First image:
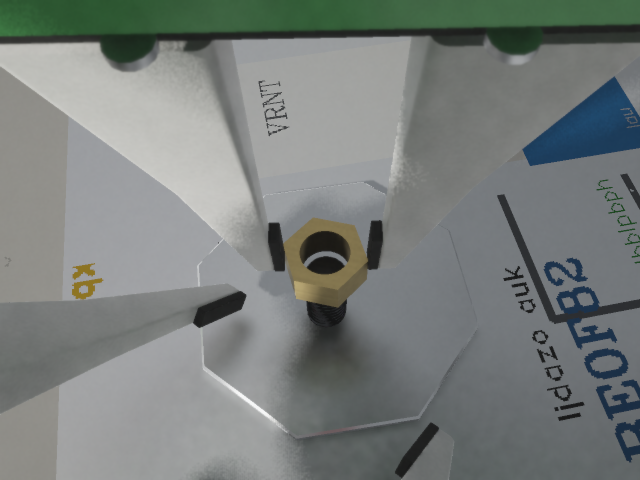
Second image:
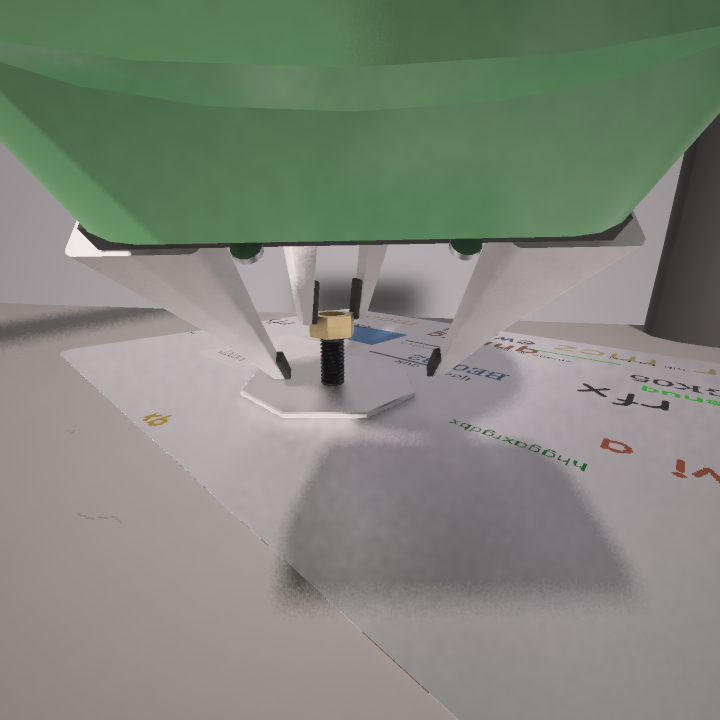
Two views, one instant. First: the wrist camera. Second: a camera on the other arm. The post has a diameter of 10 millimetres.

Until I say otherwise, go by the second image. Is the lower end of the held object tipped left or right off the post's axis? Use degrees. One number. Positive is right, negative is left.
1
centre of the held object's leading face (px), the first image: [325, 271]
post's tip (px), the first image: [326, 274]
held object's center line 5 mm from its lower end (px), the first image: [325, 260]
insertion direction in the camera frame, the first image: [0.01, 0.53, 0.85]
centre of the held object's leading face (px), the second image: [332, 334]
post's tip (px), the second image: [332, 338]
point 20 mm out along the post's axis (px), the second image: [331, 286]
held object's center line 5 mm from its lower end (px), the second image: [332, 322]
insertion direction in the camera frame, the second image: [-0.02, 0.96, 0.29]
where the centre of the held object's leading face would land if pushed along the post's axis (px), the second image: [332, 338]
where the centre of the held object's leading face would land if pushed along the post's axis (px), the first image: [325, 274]

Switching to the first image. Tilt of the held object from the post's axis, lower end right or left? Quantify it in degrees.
right, 1°
